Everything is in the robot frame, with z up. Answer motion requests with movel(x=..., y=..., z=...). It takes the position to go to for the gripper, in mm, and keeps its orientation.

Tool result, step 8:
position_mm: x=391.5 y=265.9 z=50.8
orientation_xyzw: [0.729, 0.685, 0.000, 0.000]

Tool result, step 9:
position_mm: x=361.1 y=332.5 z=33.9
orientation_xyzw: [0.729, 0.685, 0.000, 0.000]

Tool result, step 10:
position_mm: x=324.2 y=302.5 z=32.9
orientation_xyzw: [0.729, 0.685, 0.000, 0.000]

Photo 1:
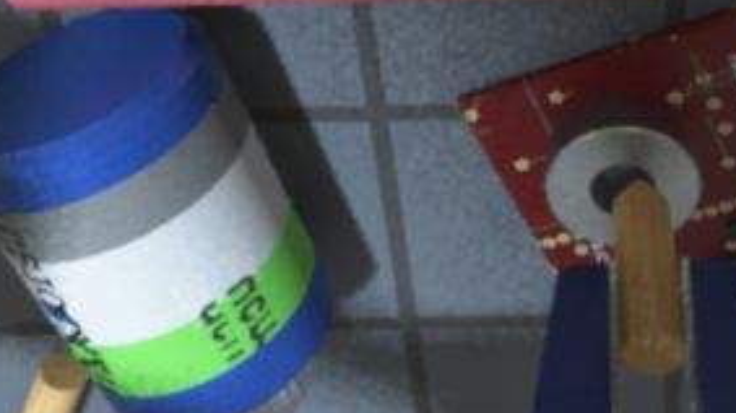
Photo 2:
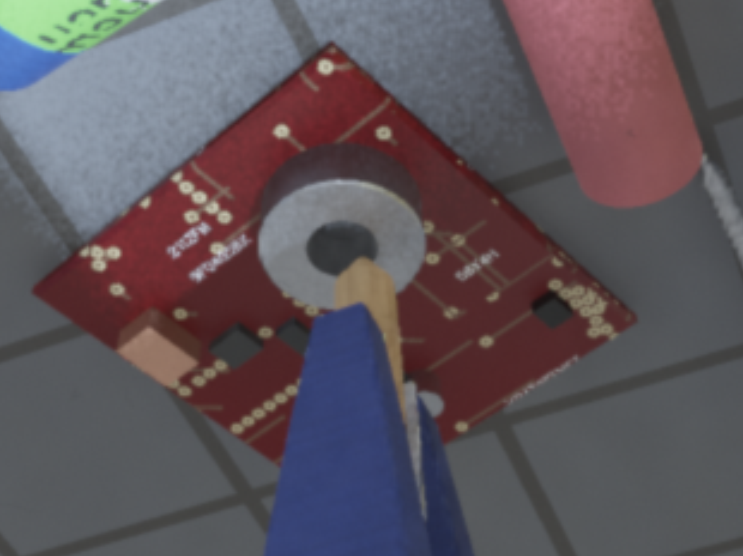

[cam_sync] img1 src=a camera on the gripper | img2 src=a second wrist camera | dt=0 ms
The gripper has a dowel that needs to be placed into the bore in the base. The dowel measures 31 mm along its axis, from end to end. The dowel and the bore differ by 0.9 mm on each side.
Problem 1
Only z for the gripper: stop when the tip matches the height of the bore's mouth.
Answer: movel(x=324.2, y=302.5, z=31.4)
